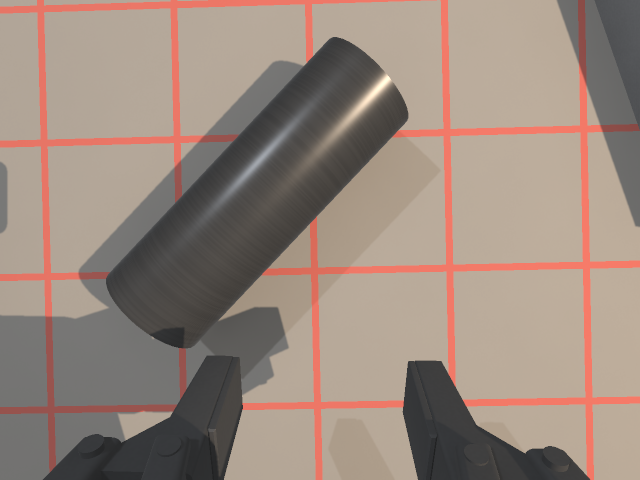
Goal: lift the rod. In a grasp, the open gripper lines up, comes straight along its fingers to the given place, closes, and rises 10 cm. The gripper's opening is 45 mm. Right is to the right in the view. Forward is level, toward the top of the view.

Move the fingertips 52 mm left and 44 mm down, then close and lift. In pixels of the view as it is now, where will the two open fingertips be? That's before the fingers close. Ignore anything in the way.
(131, 341) and (247, 344)

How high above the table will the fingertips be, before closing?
17 mm

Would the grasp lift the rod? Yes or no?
No

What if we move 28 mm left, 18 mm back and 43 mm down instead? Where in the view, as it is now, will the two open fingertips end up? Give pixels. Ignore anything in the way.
(190, 389) and (308, 392)

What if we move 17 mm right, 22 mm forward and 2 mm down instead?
(303, 300) and (465, 304)

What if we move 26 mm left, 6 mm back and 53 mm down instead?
(203, 350) and (314, 353)
